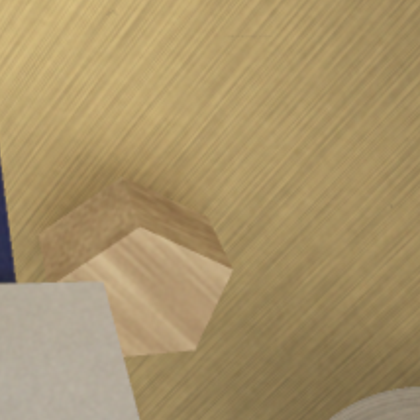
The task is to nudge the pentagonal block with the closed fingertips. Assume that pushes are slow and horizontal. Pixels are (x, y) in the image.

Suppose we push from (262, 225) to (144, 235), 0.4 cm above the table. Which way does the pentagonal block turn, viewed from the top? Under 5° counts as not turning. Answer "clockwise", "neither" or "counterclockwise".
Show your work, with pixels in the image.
In the image, it goes mostly left.
The center of mass is at (131, 272). Projected to the push's height, it's at (126, 256).
The push's line passes above the center of mass.
Pushing left, above the center of mass, turns it counterclockwise.
Answer: counterclockwise
